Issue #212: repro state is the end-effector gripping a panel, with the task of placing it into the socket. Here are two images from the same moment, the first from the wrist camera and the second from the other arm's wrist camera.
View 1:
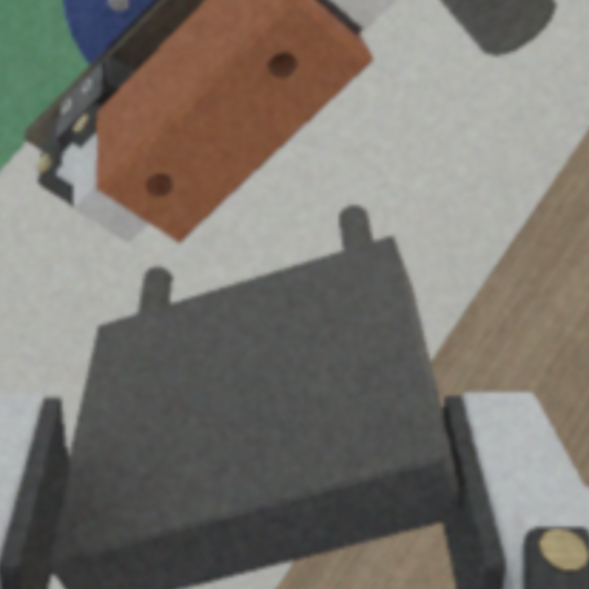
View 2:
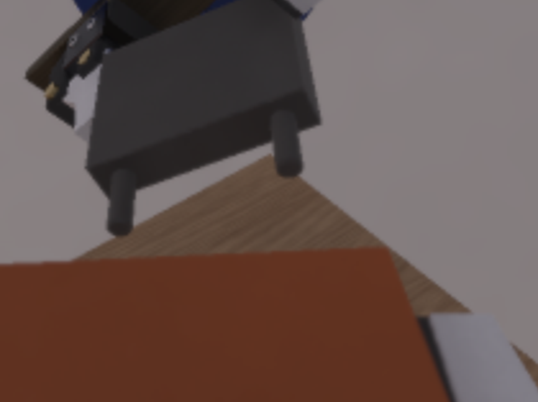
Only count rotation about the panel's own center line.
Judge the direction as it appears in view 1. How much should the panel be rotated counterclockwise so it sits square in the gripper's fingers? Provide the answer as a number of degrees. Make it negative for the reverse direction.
-21
